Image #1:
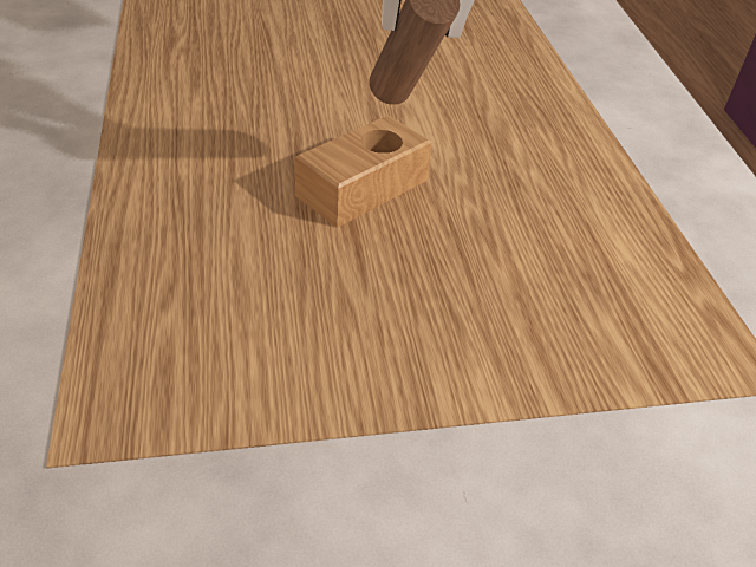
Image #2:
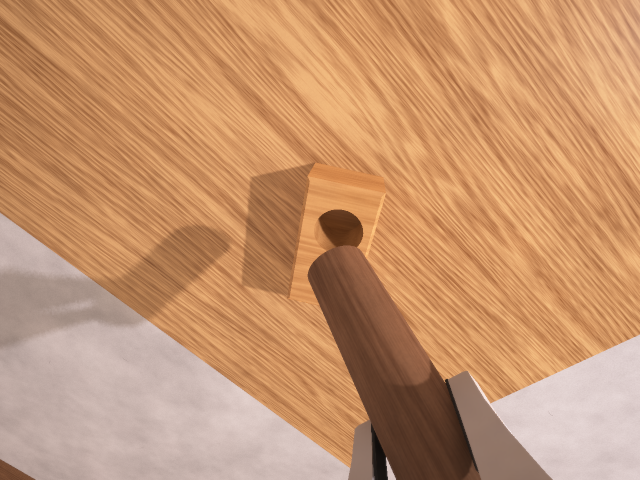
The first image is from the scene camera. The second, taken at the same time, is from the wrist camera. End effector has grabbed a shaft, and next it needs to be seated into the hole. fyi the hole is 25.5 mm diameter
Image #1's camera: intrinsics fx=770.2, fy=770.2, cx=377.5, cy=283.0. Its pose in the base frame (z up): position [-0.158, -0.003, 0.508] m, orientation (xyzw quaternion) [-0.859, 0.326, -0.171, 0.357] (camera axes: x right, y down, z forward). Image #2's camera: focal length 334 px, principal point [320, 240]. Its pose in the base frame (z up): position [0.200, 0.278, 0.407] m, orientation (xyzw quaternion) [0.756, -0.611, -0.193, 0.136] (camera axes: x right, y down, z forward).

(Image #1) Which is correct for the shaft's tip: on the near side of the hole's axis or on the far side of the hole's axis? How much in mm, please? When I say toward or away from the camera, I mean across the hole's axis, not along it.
far side, 0.2 mm

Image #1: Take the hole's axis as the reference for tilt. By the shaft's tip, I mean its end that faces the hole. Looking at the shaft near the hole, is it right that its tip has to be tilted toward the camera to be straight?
Yes

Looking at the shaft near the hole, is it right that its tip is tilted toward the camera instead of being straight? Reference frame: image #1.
No

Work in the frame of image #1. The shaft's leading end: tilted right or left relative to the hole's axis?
left

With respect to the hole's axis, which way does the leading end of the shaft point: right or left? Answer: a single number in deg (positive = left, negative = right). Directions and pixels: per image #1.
+13
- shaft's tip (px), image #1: [390, 84]
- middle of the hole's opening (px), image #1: [381, 141]
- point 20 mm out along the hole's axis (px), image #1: [383, 112]
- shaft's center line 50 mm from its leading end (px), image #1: [415, 36]
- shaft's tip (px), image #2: [336, 268]
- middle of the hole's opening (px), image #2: [338, 232]
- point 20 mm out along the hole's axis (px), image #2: [335, 250]
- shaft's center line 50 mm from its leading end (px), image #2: [397, 382]
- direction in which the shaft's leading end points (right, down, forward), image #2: [-0.35, -0.66, 0.67]
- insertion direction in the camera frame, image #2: [0.12, -0.44, 0.89]
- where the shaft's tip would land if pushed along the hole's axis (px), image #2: [342, 229]
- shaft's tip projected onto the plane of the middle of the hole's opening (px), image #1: [385, 141]
